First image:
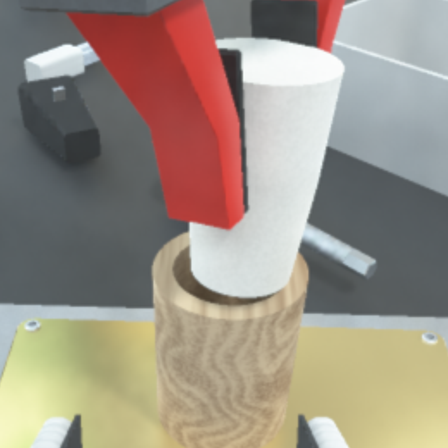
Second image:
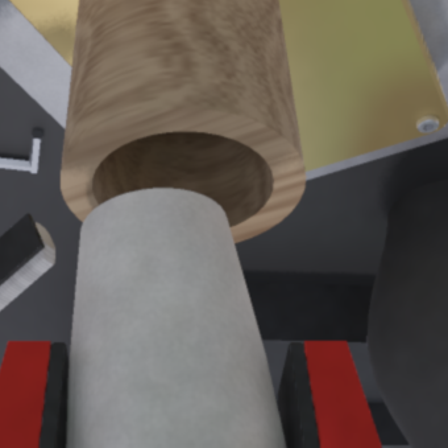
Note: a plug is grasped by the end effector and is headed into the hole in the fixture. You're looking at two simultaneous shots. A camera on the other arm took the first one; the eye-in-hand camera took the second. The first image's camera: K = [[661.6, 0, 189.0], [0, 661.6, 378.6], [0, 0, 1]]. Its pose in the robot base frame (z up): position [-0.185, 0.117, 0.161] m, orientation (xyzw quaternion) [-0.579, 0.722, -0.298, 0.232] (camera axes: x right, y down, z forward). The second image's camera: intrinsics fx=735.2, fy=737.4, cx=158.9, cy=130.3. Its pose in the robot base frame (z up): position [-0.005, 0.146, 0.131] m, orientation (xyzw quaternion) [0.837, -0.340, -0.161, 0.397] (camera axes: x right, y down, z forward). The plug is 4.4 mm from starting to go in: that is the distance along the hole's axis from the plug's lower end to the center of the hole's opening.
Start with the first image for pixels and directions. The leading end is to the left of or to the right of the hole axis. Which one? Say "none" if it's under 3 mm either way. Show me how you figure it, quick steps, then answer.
Leading end at (240, 269), hole at (230, 268)
Gap along the axis ≈ 4.4 mm
Pushed straight in, it lands at (239, 284)
Its miss has a component of 10.3 px right
Scale that way ≈ 4.37 px/mm
Offset = 10.3 / 4.37 = 2.4 mm
Answer: none

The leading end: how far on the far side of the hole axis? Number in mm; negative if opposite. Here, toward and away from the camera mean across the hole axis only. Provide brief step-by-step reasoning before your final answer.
The first image: leading end at (240, 269), hole at (230, 268)
The second image: leading end at (154, 230), hole at (182, 188)
Let g be the gap along the axis, d the offset away from the first image's camera, and s the offset to the right in the first image
s ≈ 2.3 mm
In the first image it looks 0.1 mm out along the axis: 0.81 g + 0.59 d - 0.01 s = 0.1
In the second image it looks -4.4 mm across the axis (right is positive): 0.91 d + 0.41 s = -4.4
Solving: g = 4.4 mm, d = -5.9 mm
Answer: -5.9

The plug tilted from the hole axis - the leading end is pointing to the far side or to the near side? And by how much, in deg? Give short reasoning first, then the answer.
If it were straight, the plug would be seen about 54° from end-on
It's seen about 58° from end-on
Its back end leans 58 - 54 = 4° to the far side, so its leading end points to the near side
Answer: near side, 4°

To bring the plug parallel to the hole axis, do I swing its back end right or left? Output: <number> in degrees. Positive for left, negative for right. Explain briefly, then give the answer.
Leading end at (240, 269)
30 mm back along its center line: (257, 134)
If it were straight, that would be at (251, 139)
The difference has a component of 5.7 px right
At about 5.27 px/mm, that's 5.7 / 5.27 = 1.1 mm
Its back end leans asin(1.1 / 30) = 2° that way, so its leading end points left
Answer: 2
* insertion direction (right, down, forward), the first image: [-0.01, 0.70, 0.71]
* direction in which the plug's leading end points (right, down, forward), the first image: [-0.05, 0.75, 0.66]
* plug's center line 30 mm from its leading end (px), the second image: (174, 438)
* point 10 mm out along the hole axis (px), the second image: (184, 247)
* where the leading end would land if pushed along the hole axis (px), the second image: (154, 206)

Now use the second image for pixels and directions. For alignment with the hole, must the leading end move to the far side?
no
